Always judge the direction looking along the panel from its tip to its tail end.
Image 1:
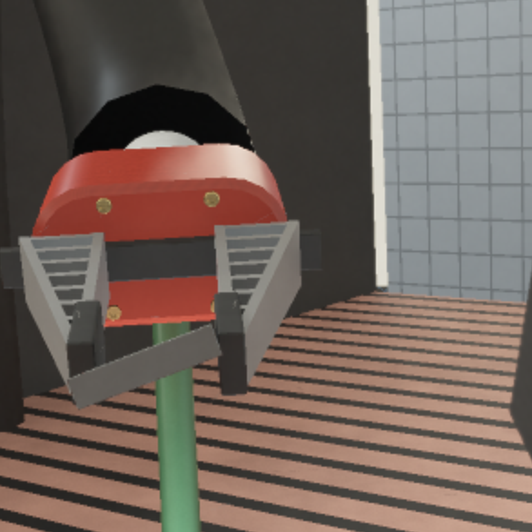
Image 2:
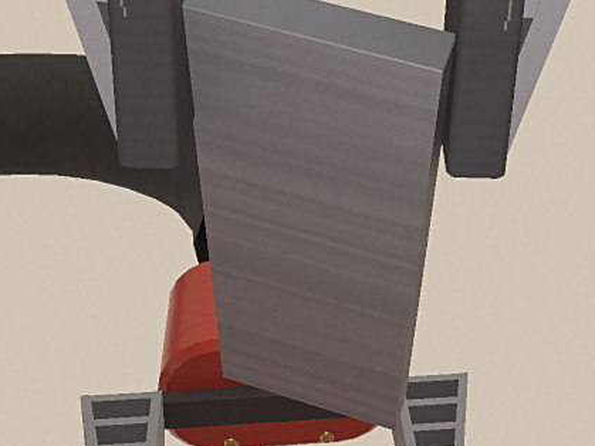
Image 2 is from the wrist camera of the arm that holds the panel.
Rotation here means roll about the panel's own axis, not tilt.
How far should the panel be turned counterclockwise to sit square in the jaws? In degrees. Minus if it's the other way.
-17
